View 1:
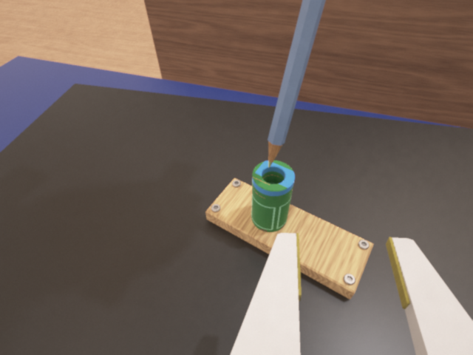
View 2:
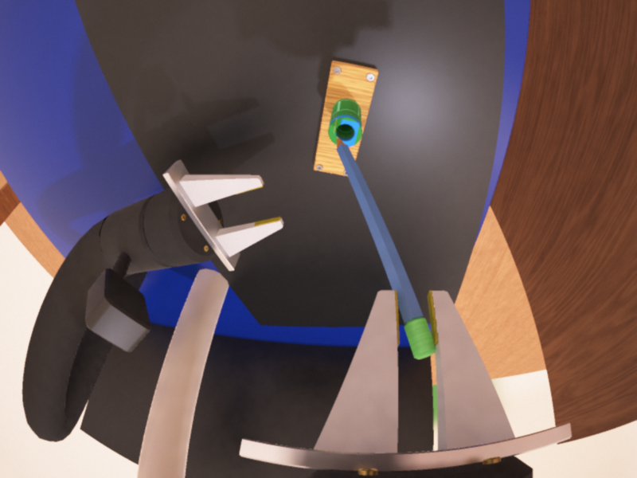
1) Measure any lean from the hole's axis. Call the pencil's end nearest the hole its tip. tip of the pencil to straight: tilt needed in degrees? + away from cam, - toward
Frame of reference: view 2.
+3°

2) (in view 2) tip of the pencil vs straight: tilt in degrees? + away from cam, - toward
-3°

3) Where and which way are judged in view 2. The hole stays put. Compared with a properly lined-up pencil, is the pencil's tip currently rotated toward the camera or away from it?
The tip is rotated 3° toward the camera.

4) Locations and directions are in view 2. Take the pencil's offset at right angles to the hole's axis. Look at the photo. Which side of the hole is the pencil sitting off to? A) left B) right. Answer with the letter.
A

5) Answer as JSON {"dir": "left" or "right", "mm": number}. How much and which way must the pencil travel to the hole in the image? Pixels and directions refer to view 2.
{"dir": "right", "mm": 5}

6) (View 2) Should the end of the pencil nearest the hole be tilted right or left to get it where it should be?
right

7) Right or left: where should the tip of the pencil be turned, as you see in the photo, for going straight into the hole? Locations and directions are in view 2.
right

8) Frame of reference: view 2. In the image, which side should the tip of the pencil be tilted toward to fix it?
Right

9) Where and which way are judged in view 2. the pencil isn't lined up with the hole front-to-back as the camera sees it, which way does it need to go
back, away from the camera

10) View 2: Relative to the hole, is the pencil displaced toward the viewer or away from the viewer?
Toward the viewer
